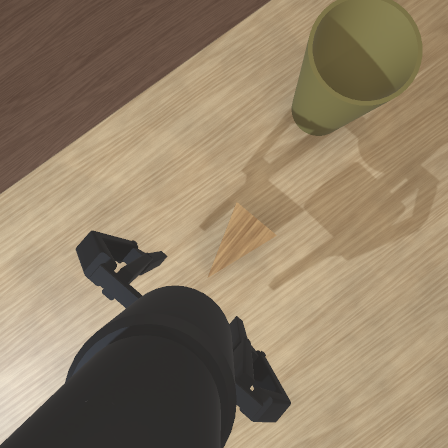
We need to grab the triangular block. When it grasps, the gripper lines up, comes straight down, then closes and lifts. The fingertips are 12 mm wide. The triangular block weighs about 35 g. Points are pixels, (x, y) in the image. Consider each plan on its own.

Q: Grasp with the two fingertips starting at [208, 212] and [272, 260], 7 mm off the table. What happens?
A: It's held firmly, and lifts cleanly.

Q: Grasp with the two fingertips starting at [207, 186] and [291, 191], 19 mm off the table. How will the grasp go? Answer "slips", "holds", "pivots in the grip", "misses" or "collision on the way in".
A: misses

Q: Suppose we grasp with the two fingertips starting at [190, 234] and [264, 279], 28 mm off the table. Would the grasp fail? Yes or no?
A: No

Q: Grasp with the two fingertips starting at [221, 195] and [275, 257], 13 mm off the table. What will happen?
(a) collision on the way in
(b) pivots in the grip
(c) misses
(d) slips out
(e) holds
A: e

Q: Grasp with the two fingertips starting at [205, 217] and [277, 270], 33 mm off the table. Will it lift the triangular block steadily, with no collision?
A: No

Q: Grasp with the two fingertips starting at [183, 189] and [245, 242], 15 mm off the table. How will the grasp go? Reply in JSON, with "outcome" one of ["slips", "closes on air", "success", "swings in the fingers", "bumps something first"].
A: {"outcome": "bumps something first"}
